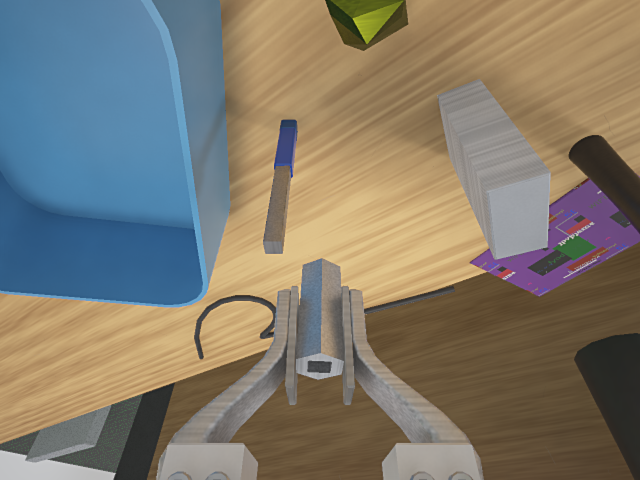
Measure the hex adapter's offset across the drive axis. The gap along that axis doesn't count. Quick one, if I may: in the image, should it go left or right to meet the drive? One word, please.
left
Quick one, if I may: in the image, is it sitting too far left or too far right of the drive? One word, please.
right
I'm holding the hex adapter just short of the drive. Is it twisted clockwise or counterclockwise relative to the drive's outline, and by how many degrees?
Clockwise, 4.5 degrees.
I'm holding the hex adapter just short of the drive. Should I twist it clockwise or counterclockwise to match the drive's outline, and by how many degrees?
Counterclockwise, 4.5 degrees.
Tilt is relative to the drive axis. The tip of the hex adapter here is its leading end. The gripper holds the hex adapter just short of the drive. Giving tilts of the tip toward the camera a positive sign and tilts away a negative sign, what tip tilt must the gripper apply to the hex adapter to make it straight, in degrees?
+3.2°
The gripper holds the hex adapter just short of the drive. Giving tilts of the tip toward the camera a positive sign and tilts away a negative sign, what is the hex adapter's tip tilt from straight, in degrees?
-3.2°
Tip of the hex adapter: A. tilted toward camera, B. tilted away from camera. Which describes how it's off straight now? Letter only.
B
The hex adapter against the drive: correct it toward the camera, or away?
toward the camera
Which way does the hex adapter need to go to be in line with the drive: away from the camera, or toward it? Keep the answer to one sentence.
It needs to go toward the camera.
